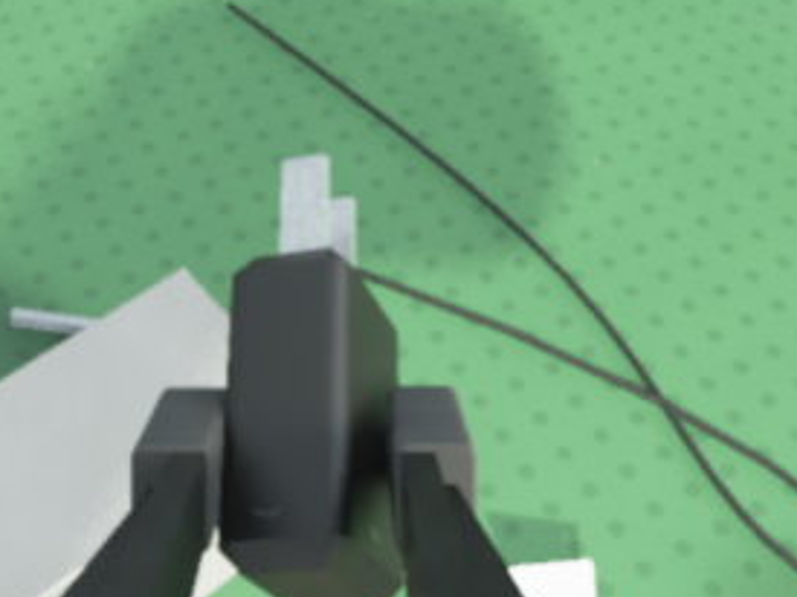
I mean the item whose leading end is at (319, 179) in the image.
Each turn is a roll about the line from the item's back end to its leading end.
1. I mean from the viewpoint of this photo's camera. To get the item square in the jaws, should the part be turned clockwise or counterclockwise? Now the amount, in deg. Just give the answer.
clockwise, 17°
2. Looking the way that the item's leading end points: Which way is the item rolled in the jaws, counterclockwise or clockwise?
counterclockwise
